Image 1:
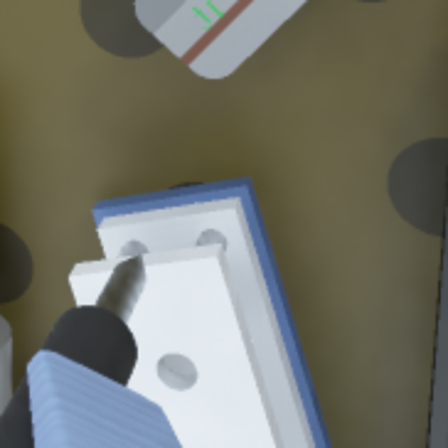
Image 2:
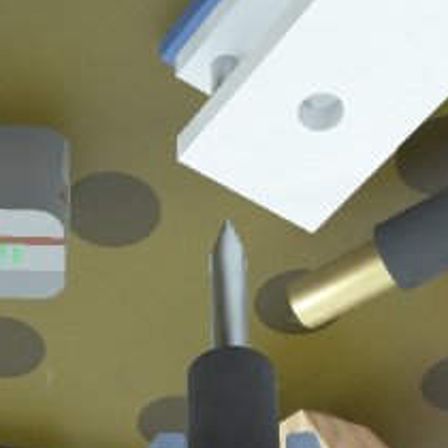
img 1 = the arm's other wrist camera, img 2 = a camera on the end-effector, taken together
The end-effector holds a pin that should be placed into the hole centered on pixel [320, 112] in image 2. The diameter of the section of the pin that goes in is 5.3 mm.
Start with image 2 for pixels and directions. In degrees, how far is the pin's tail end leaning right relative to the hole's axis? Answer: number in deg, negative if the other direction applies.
-1

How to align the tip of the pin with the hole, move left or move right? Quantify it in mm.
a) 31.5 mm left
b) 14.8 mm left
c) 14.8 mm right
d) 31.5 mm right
c

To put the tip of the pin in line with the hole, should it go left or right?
right

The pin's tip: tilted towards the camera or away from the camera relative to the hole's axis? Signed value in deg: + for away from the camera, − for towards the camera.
0

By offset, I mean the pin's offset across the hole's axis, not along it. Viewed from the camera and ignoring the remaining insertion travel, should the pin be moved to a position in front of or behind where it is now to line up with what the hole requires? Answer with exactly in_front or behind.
in_front

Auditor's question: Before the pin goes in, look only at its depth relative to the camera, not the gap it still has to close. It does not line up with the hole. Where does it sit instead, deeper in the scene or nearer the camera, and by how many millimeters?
Deeper in the scene, 15.6 mm
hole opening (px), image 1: (176,371)
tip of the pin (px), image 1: (139,256)
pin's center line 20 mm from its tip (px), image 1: (112,310)
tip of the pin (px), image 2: (227,220)
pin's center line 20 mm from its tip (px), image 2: (230,316)
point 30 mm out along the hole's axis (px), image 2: (338,256)
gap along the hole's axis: 3.4 mm
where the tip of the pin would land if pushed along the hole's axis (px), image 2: (226,206)
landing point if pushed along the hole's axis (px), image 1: (144,248)
